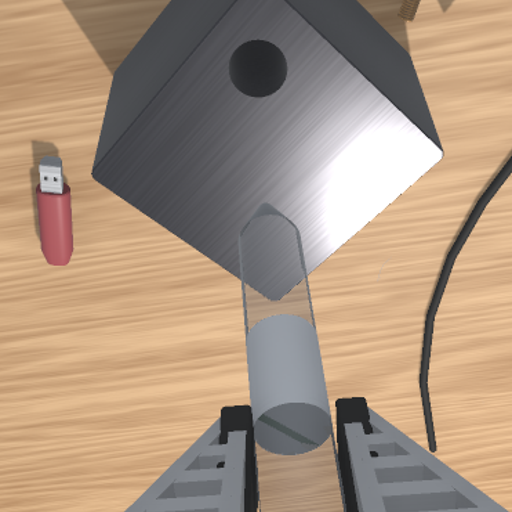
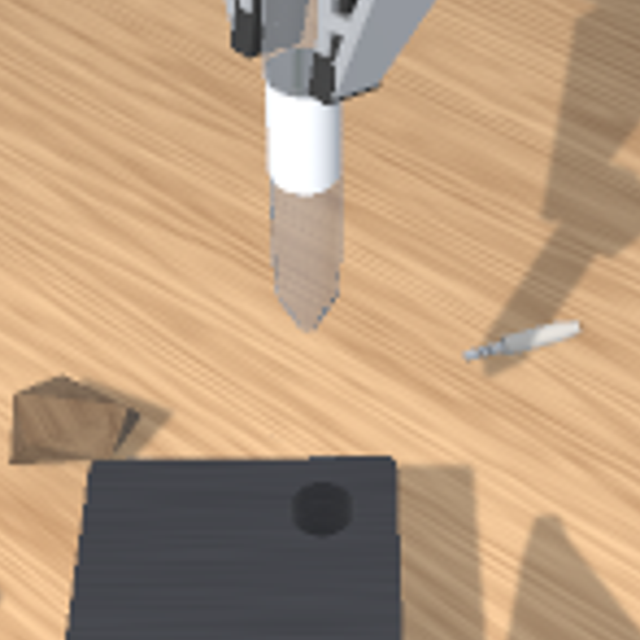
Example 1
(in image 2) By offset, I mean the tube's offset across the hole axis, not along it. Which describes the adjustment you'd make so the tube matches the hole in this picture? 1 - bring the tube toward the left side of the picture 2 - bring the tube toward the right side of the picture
2
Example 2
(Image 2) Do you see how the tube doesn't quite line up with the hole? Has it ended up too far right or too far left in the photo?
It's ended up too far left.
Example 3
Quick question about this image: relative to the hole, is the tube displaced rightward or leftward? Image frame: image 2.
It's displaced leftward.
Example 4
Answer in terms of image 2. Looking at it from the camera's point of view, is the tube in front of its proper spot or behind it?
front
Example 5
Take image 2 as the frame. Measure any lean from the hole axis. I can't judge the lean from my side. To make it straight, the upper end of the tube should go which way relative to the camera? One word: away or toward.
away
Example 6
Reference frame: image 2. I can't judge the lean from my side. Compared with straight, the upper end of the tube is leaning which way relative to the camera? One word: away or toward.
toward
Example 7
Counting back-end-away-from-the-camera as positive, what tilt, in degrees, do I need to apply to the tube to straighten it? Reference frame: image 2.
2 degrees
